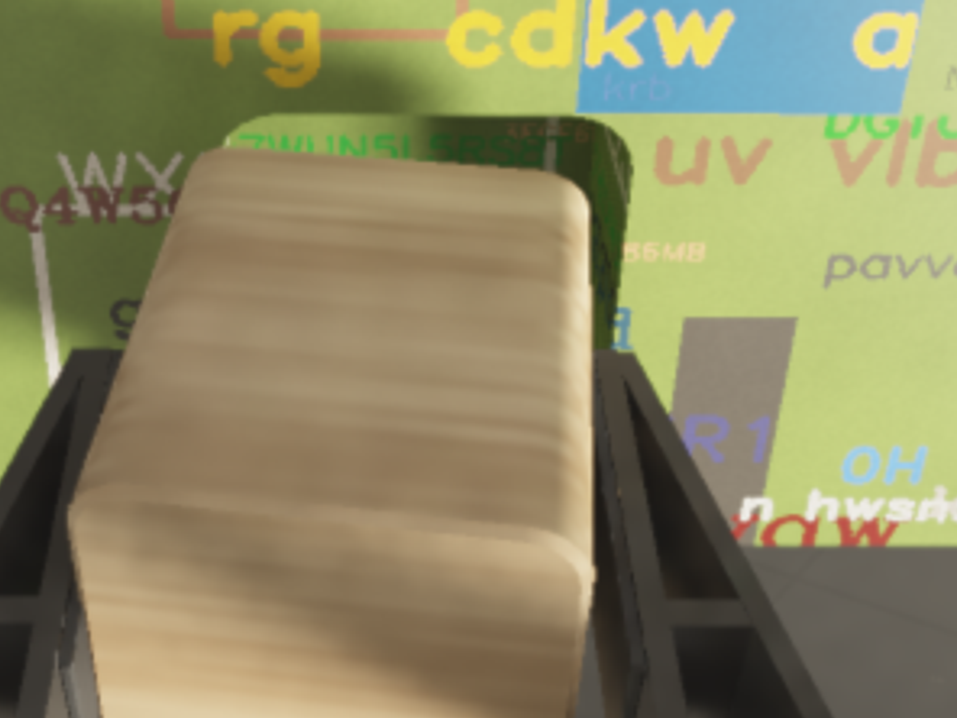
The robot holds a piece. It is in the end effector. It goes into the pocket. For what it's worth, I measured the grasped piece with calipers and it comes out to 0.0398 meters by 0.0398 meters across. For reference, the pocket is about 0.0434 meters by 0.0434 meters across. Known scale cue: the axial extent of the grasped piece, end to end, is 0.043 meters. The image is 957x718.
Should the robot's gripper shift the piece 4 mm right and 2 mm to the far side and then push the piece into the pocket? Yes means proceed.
No. Swing the piece's rear end 7° right and 3° to the near side, pivoting on its leading end. Then make that move, and slide it straight in.
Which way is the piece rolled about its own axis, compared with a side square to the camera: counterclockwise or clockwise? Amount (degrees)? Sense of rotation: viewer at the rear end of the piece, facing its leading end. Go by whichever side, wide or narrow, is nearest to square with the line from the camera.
counterclockwise, 6°
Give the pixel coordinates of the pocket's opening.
[420, 281]
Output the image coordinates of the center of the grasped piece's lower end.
[383, 305]
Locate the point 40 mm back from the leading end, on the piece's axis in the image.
[330, 647]
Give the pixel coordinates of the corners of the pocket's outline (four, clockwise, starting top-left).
[212, 114], [639, 115], [603, 429], [228, 427]
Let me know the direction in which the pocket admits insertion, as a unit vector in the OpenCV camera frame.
[0.01, -0.48, 0.88]
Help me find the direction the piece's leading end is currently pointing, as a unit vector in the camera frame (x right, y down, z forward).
[0.13, -0.52, 0.84]
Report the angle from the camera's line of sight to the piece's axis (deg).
44°
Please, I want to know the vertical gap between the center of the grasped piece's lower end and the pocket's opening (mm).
6 mm
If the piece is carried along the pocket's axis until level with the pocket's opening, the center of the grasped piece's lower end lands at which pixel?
[383, 266]
